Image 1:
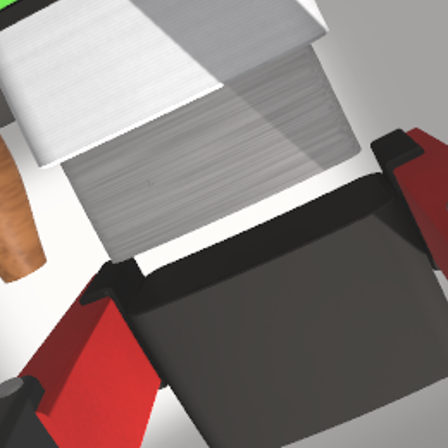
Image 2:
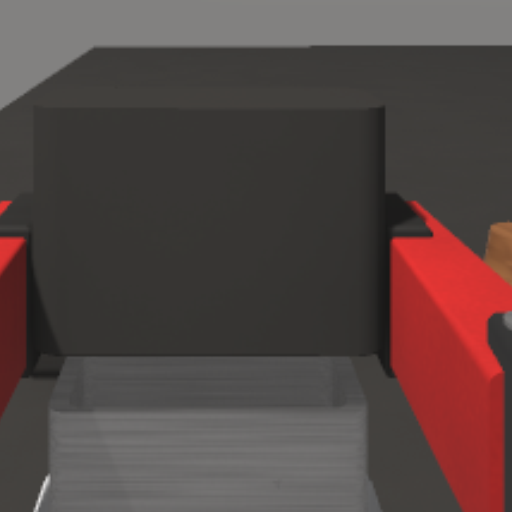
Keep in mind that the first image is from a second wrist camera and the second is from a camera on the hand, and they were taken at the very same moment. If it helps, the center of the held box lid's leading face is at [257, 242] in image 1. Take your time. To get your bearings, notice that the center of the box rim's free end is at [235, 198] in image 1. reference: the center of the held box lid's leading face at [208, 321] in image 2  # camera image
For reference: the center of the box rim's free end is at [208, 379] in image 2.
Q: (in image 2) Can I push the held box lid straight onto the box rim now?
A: Yes. It's lined up and straight, so push it straight on.
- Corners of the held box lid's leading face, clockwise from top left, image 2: [58, 291], [359, 292], [392, 358], [25, 357]
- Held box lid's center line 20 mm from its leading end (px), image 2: [208, 191]
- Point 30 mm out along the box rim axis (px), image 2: [208, 184]
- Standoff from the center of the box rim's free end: 9 mm
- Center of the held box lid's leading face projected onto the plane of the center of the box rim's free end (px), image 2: [208, 379]
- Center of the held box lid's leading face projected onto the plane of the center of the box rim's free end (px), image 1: [235, 199]
